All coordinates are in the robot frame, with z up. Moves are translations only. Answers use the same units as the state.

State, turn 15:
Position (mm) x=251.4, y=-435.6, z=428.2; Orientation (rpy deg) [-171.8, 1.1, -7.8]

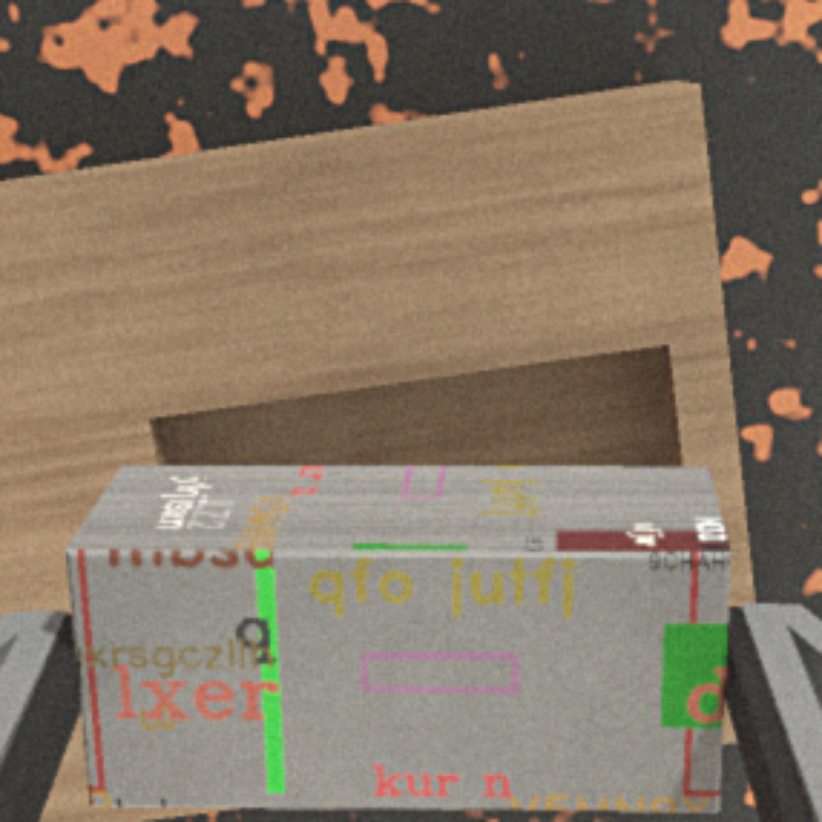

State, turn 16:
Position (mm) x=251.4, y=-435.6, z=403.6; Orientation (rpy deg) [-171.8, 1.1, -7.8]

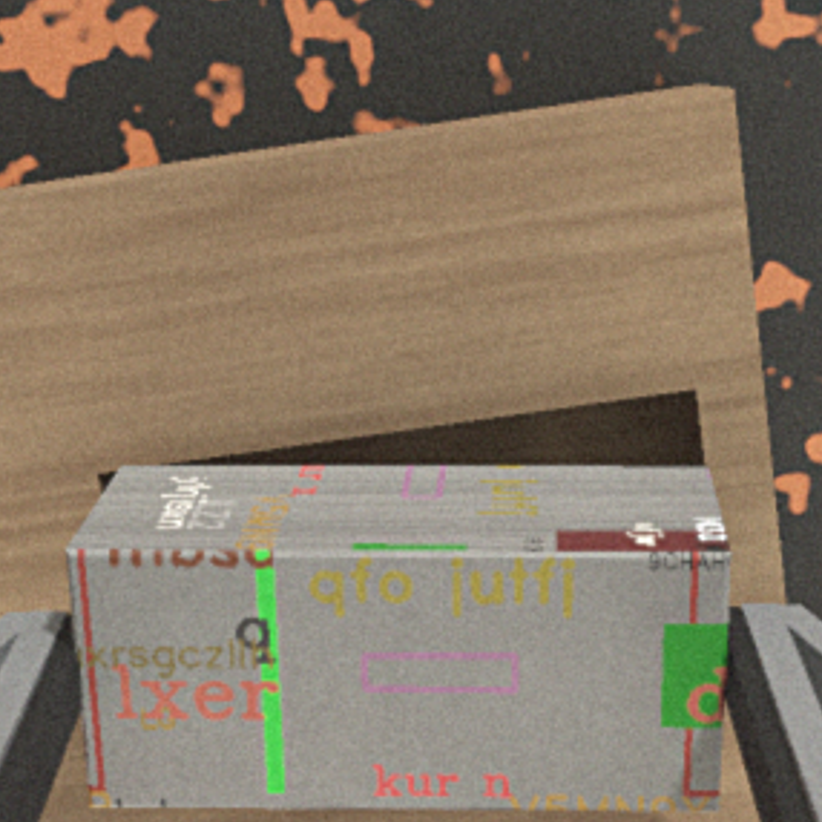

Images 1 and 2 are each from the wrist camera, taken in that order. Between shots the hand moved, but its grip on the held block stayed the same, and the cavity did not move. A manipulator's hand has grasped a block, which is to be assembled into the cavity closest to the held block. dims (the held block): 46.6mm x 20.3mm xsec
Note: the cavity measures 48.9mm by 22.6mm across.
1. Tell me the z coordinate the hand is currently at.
403.6
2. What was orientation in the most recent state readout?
[-171.8, 1.1, -7.8]
